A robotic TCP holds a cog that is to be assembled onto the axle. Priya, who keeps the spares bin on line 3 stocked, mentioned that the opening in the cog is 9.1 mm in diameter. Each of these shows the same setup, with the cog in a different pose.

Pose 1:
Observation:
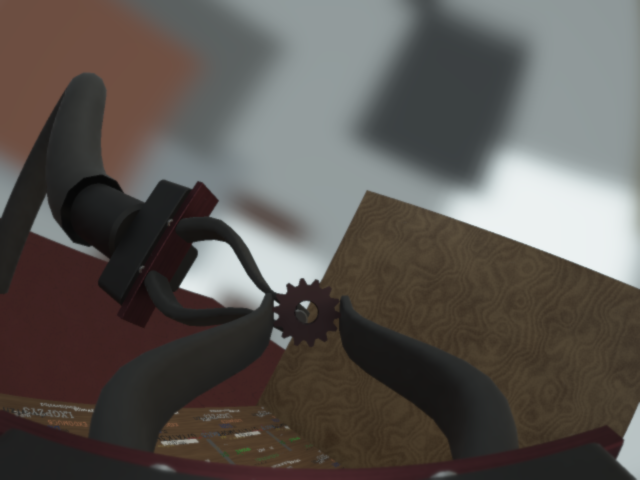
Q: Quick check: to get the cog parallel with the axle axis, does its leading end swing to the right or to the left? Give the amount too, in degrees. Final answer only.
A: 4° left
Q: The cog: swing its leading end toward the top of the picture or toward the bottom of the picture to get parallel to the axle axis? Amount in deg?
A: 5° down
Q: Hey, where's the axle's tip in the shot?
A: (298, 319)

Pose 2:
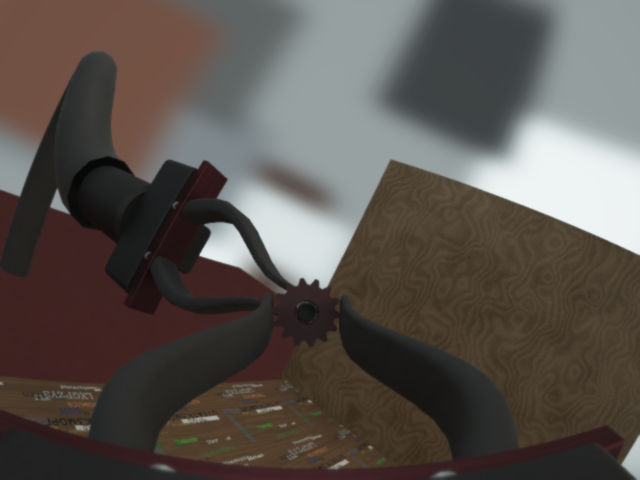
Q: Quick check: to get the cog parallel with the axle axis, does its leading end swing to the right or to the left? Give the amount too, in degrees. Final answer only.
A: 0°
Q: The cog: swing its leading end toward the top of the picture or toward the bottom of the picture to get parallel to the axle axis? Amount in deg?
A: 0°
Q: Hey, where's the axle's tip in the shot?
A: (306, 312)

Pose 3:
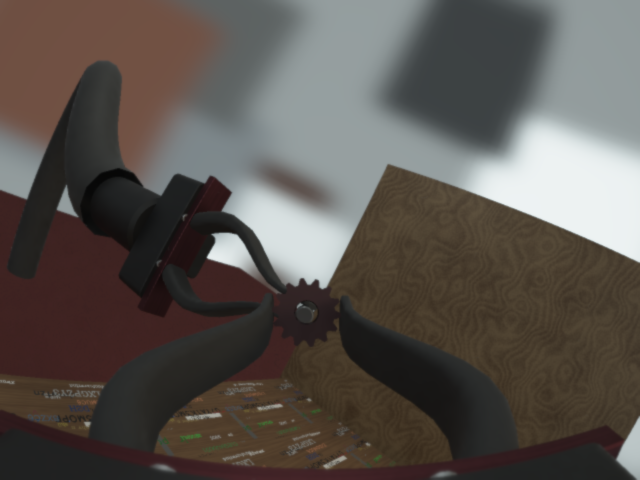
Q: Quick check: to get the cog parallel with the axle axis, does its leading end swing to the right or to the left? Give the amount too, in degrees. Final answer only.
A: 0°
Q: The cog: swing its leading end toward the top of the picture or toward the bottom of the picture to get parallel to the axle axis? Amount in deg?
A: 0°
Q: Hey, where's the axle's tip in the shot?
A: (304, 315)

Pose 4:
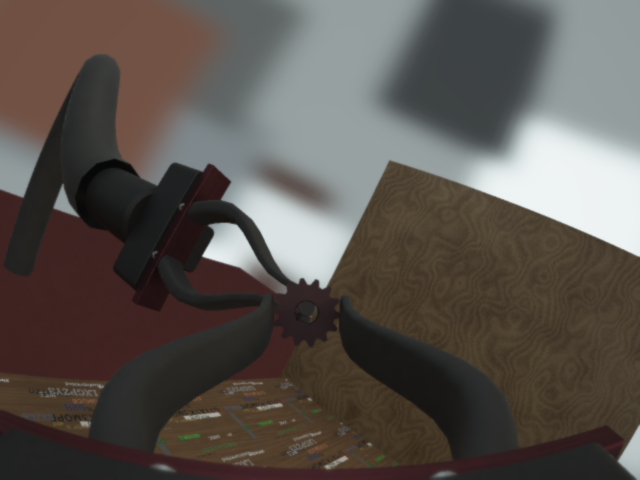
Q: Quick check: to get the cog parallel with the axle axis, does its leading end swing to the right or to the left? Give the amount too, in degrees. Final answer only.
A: 0°
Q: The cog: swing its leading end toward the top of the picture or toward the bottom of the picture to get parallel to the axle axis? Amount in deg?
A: 0°
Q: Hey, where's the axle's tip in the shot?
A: (307, 306)

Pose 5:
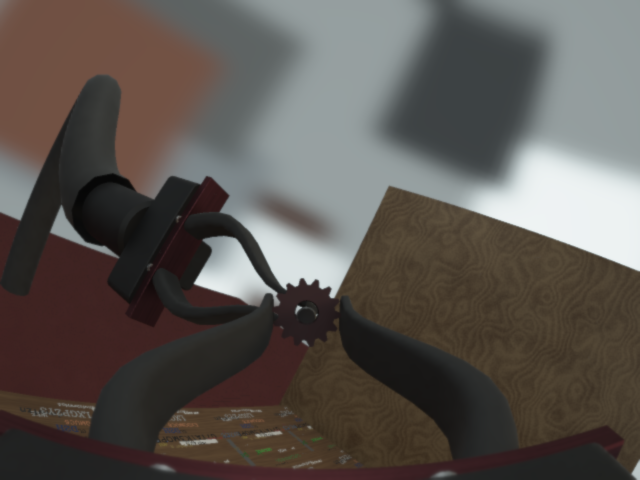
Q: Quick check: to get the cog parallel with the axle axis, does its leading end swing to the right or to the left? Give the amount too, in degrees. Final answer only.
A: 0°
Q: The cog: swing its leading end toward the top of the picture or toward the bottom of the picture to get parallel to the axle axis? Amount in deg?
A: 5° down
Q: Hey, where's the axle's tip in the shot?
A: (306, 316)

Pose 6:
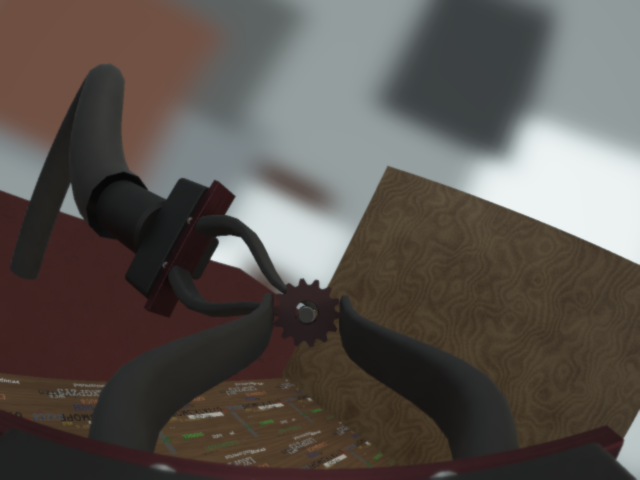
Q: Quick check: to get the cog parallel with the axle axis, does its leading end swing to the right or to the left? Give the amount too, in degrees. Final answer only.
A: 0°
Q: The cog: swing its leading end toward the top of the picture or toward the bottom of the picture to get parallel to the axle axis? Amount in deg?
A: 1° down
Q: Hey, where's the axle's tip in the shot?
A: (306, 315)

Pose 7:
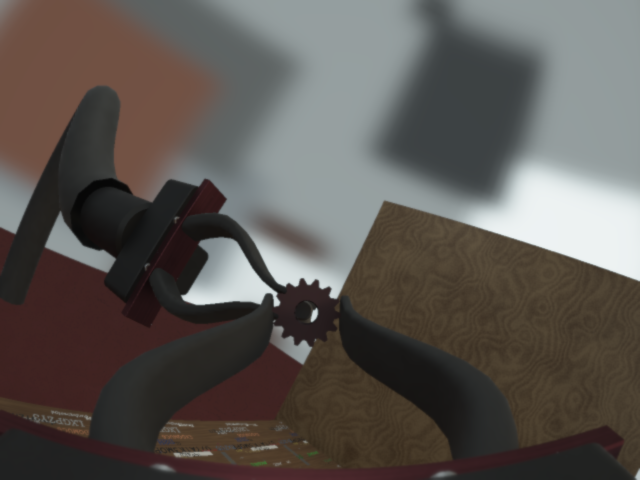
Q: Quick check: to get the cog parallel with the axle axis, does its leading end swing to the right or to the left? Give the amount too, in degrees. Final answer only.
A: 1° left
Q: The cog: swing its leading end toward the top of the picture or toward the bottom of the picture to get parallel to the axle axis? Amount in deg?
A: 8° down
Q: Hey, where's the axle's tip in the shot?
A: (302, 310)

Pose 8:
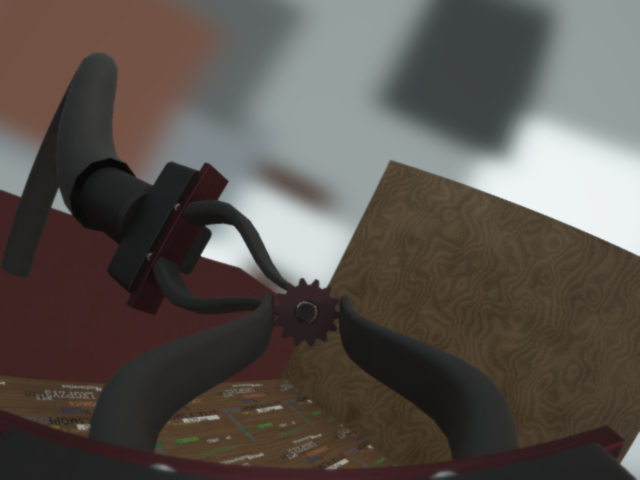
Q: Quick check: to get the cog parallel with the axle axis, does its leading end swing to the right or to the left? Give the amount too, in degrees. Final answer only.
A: 0°
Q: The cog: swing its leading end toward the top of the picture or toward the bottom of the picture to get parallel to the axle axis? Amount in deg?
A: 0°
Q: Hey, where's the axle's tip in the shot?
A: (306, 312)
